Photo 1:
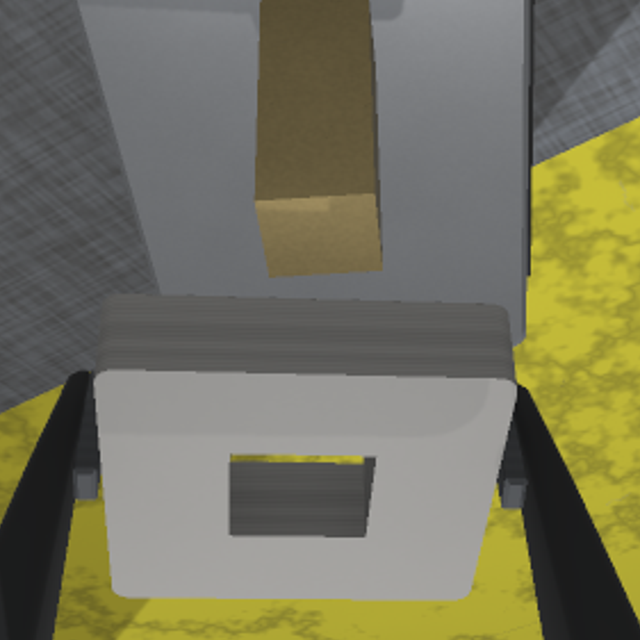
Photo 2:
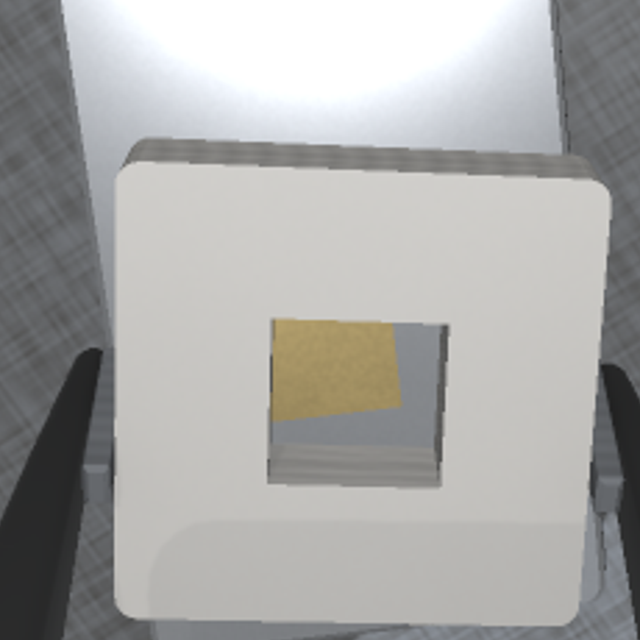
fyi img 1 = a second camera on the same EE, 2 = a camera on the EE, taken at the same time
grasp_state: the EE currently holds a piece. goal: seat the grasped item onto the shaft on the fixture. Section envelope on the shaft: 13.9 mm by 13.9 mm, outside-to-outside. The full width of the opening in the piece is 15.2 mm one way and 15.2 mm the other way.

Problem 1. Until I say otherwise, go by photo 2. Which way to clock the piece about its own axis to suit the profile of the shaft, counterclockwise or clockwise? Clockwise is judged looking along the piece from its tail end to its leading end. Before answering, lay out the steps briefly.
Across its leading end, its midline runs from (126, 360) to (579, 374)
Matched to the shaft, that would run from (129, 393) to (579, 342)
So it's rolled about 9° clockwise
Answer: Counterclockwise
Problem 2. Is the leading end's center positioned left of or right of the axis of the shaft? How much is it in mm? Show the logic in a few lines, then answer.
Leading end at (355, 367), shaft at (328, 351)
Gap along the axis ≈ 23.4 mm
Pushed straight on, it lands at (350, 309)
Its miss has a component of 22.8 px right
Scale that way ≈ 9.62 px/mm
Offset = 22.8 / 9.62 = 2.4 mm
Answer: Right, 2.4 mm
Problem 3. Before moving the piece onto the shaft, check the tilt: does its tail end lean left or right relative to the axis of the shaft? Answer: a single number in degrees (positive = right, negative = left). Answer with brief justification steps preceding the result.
Leading end at (355, 367)
10 mm back along its center line: (357, 404)
If it were straight, that would be at (358, 397)
The difference has a component of 1.1 px left
At about 11.54 px/mm, that's 1.1 / 11.54 = 0.1 mm
Its tail end leans asin(0.1 / 10) = 1° that way, so its leading end points right
Answer: -1
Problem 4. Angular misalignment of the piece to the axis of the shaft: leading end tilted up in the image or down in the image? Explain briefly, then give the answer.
Leading end at (355, 367)
10 mm back along its center line: (357, 404)
If it were straight, that would be at (358, 397)
The difference has a component of 6.5 px down in the image
At about 11.07 px/mm, that's 6.5 / 11.07 = 0.6 mm
Its tail end leans asin(0.6 / 10) = 3° that way, so its leading end points up in the image
Answer: Up
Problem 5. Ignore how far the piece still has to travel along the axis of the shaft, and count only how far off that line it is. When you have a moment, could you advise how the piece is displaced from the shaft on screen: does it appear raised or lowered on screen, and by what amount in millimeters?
Raised, 4.5 mm
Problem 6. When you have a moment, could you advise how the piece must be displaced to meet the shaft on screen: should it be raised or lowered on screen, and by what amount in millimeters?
Lowered, 4.5 mm
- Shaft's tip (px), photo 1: (320, 236)
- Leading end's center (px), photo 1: (299, 421)
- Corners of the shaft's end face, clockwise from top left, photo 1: (254, 201), (374, 193), (382, 270), (269, 277)
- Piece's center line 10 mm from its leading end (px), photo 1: (300, 495)
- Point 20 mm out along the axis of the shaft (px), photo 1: (321, 373)
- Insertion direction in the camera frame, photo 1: [-0.03, -0.80, 0.60]
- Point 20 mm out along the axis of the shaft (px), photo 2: (330, 404)
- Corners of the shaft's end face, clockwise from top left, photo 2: (254, 294), (387, 279), (401, 406), (270, 422)
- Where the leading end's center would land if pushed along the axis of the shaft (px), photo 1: (300, 261)
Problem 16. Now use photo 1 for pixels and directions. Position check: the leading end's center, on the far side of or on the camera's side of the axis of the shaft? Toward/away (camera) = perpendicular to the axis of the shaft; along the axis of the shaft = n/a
Far side
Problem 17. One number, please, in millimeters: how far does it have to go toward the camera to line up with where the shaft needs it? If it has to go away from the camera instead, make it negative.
+4.5 mm
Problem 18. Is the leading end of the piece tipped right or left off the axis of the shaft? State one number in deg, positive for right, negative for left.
-1
